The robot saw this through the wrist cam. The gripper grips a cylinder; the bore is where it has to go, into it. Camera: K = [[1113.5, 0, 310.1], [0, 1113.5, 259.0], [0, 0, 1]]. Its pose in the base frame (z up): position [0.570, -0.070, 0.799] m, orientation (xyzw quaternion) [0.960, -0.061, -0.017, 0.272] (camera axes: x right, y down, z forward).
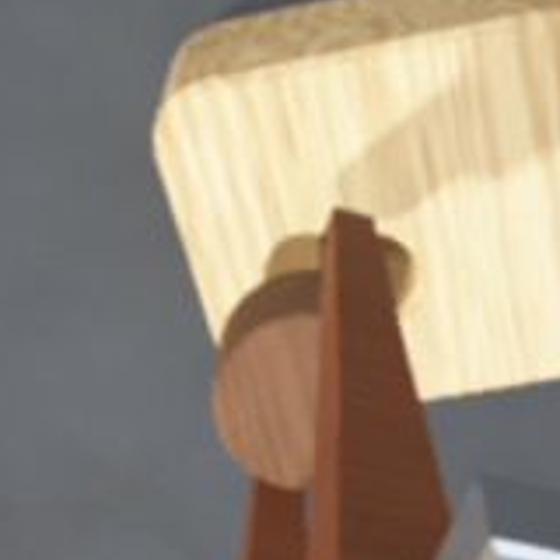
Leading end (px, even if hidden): (306, 269)
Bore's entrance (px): (369, 280)
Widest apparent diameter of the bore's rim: 100 px
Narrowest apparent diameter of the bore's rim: 83 px
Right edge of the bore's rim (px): (419, 278)
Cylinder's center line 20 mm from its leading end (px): (308, 317)
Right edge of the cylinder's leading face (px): (337, 267)
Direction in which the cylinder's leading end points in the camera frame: [-0.02, -0.36, 0.93]
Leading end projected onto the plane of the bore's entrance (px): (306, 231)

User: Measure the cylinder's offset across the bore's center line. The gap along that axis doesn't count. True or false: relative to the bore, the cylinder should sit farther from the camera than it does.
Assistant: True

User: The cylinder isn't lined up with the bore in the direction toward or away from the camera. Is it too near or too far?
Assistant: Too near

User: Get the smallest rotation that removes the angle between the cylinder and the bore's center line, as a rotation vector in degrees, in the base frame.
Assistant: [10, -3, 0]

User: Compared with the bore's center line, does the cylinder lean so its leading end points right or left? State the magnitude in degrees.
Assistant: 2° left

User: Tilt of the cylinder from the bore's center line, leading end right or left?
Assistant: Left

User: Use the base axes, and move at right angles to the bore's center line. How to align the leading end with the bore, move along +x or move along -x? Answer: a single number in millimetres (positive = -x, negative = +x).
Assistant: -10

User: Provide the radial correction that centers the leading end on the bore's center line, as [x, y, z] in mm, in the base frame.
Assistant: [10.1, -11.8, 0.0]

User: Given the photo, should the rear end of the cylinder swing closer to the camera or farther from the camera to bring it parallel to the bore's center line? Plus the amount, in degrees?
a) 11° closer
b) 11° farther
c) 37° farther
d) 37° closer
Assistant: b

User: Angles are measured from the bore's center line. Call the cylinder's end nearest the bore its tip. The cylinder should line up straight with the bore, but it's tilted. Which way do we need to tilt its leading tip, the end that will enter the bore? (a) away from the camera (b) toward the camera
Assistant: b
